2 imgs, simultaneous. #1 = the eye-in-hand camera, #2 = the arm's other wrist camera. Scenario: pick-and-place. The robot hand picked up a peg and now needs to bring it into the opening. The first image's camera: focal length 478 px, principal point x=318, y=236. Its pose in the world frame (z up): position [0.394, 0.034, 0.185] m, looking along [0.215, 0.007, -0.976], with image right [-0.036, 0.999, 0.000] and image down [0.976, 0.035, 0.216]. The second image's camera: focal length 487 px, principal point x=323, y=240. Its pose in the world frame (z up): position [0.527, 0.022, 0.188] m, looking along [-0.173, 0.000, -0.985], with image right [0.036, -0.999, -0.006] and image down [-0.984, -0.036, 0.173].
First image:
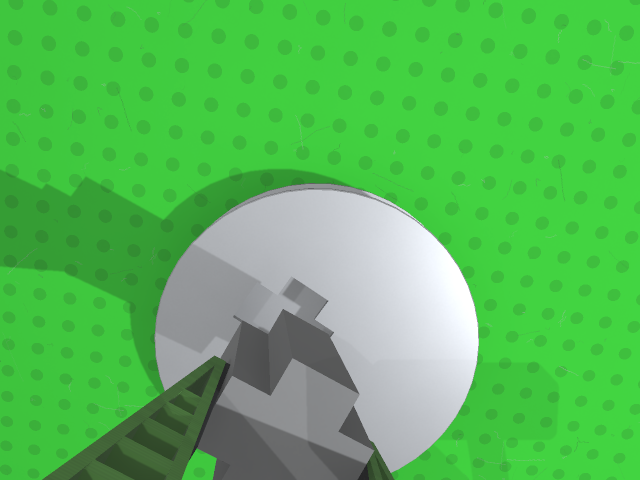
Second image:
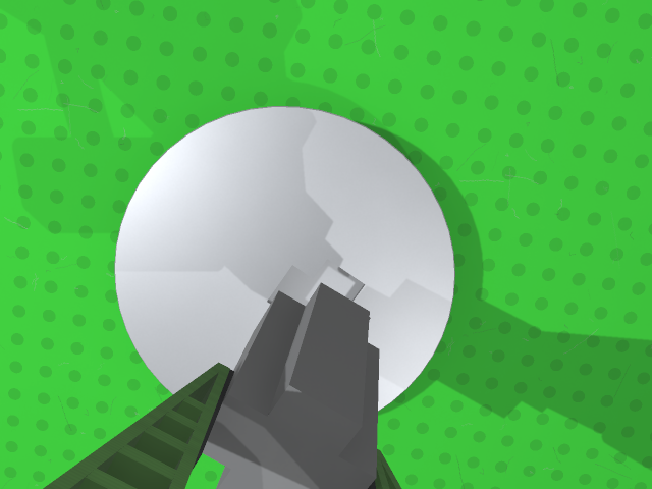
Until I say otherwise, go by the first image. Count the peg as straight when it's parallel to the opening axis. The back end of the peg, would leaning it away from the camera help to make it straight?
Yes

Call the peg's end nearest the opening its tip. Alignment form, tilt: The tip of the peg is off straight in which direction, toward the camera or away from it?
The tip is off straight by 10° away from the camera.

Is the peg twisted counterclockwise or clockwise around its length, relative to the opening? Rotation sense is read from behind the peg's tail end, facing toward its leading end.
counterclockwise

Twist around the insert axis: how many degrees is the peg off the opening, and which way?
4°, counterclockwise

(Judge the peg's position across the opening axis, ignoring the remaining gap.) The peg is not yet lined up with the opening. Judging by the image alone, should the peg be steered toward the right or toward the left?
Toward the left

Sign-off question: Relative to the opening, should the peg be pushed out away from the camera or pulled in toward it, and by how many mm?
In toward the camera, 1.0 mm

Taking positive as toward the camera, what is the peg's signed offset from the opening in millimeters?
-1.0 mm

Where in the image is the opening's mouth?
x=283, y=324

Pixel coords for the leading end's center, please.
x=277, y=369

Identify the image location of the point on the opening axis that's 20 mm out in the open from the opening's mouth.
x=279, y=347

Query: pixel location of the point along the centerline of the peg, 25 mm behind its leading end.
x=280, y=400

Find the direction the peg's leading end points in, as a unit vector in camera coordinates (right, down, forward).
[-0.11, -0.06, 0.99]

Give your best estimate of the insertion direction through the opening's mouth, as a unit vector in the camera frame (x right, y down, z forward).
[0.00, -0.22, 0.98]

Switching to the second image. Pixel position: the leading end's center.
x=315, y=340

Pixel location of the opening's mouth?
x=318, y=309

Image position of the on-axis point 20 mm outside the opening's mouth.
x=317, y=328

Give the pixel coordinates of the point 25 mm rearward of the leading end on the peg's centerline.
x=302, y=389

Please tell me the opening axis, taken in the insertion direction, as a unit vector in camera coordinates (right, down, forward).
[0.01, -0.17, 0.98]

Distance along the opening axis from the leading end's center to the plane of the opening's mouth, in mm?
33.8 mm

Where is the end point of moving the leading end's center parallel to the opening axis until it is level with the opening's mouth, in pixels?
x=317, y=306

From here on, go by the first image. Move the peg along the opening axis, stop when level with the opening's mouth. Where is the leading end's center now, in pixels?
x=285, y=327
